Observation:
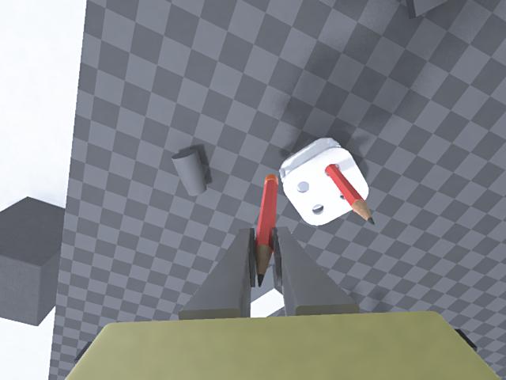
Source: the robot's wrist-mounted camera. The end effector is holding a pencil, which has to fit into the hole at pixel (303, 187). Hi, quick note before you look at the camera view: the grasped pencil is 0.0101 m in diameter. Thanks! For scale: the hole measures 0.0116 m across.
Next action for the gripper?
Tilt the pencil's rear end 6.1° right, pivoting on its leading end. Move the pencil 23.2 mm right and 21.2 mm to the far side. Then slide it straight in.
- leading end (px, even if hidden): [271, 179]
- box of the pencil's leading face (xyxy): [266, 174, 276, 183]
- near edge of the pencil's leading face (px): [270, 174]
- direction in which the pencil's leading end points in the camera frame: [0.11, -0.45, 0.89]
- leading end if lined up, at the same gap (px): [306, 193]
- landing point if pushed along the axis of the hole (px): [270, 173]
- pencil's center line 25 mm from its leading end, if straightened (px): [273, 193]
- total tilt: 6.3°
